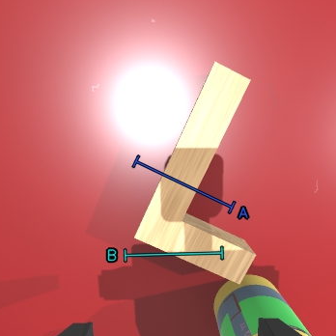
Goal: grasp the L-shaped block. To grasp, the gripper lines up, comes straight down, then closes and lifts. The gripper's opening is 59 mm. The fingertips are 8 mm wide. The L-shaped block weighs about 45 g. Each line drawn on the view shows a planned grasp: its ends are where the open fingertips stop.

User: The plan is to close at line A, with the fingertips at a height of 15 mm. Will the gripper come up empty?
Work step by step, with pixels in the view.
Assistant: Open fingertips: [135, 161] and [231, 207]
Way in: clear.
The fingers overlap it by 13 mm from their tips.
Width at the pads: 18 mm
Once gripped, the pads press on it head-on.
Weight: about 45 g
Center of mass: [194, 190], 11 mm horizontally from the middle of where it's gripped
The pads can hold that.
Answer: No.
